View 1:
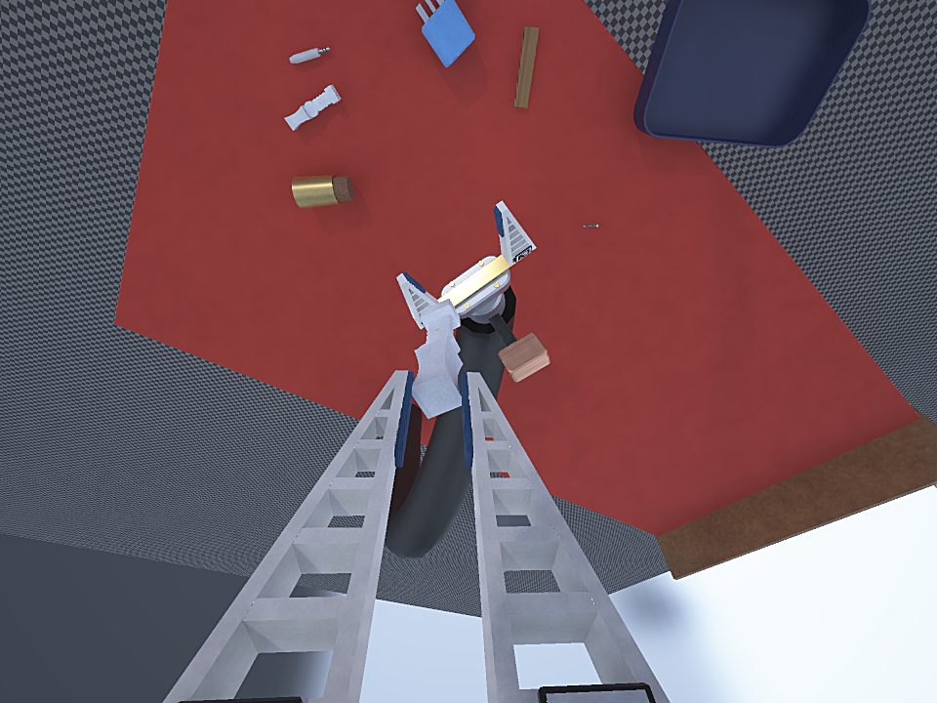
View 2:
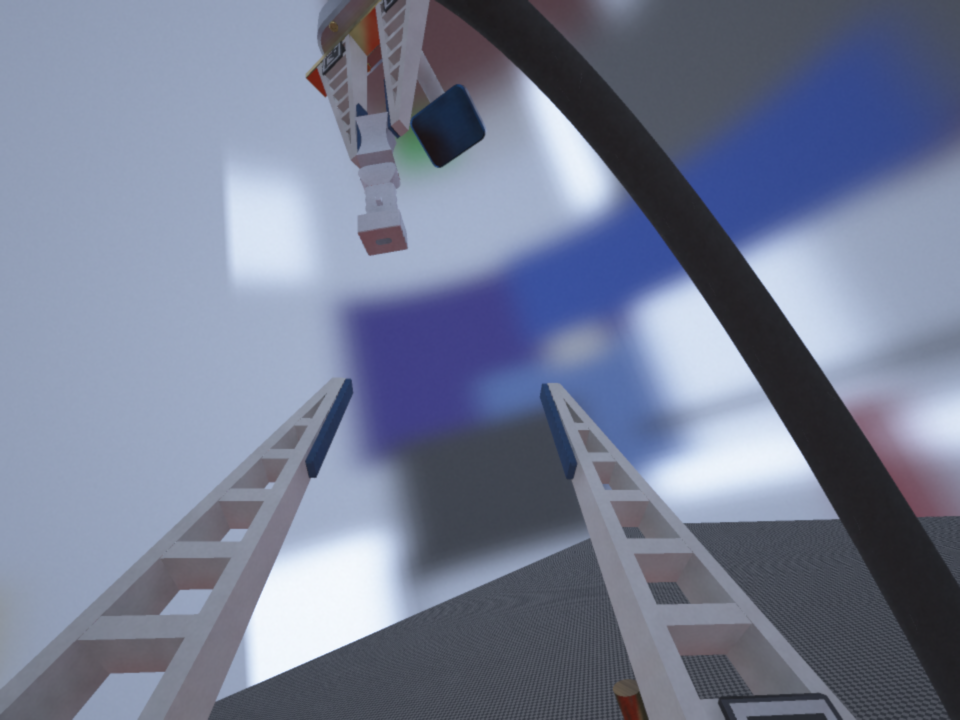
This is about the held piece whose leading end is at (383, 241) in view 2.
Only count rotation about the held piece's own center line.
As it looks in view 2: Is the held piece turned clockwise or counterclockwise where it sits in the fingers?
Clockwise
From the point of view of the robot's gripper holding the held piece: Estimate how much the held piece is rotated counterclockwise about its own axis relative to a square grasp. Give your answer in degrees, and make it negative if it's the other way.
28.2
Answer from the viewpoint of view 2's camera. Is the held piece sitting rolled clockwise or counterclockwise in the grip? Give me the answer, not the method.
Clockwise
